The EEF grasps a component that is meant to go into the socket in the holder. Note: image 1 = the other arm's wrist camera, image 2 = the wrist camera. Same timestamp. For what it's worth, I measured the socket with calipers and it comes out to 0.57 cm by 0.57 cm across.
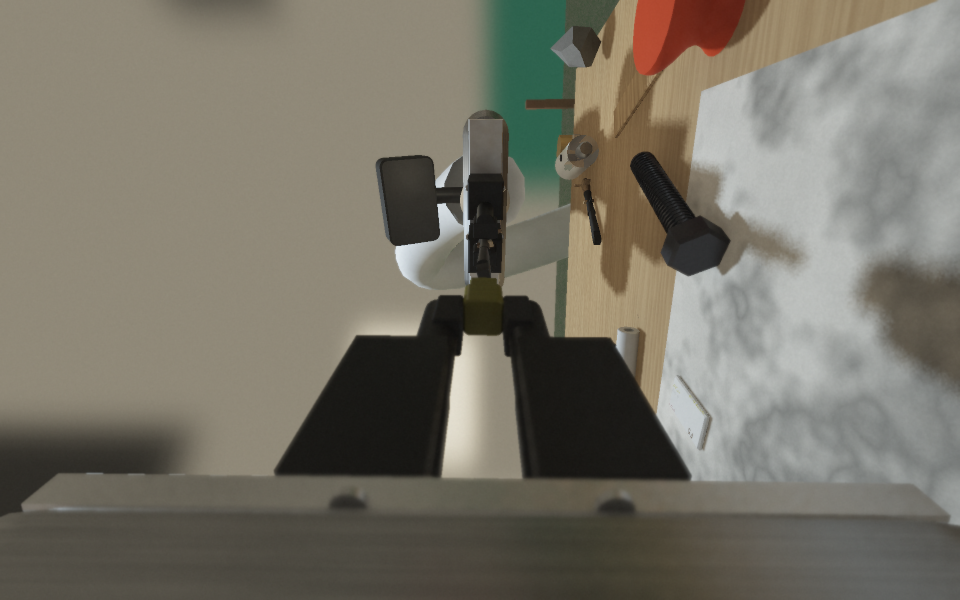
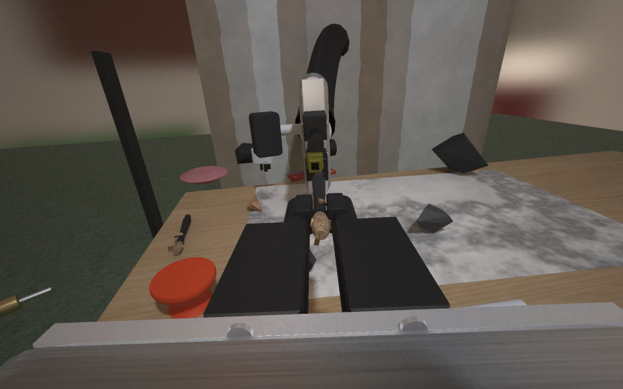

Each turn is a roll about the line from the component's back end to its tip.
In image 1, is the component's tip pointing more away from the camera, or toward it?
toward

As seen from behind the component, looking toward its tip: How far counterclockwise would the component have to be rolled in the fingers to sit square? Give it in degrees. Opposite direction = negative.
15

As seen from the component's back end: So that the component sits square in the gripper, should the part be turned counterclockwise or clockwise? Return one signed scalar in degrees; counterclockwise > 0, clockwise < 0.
15
